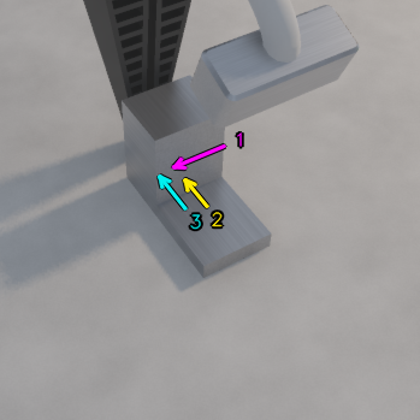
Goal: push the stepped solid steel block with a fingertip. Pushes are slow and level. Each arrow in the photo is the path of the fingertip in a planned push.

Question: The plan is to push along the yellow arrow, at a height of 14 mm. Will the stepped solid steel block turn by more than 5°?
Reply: No
